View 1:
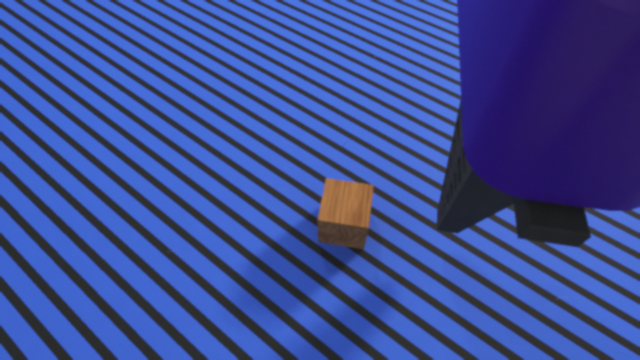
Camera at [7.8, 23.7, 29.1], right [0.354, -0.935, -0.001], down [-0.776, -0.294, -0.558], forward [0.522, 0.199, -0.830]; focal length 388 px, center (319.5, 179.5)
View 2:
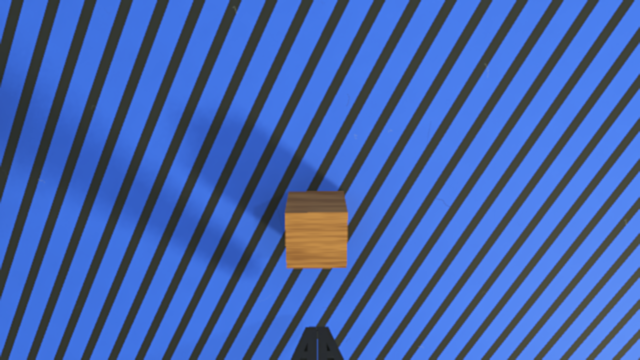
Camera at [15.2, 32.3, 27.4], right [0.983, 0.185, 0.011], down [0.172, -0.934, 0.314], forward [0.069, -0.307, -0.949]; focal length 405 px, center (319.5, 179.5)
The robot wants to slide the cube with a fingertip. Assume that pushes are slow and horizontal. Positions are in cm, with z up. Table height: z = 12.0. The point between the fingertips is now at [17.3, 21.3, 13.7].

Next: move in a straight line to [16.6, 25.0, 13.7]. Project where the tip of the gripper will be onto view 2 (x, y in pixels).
[316, 254]

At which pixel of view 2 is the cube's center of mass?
[316, 228]

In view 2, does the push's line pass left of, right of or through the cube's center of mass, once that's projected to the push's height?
Through it

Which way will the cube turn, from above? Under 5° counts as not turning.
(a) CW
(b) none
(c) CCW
b
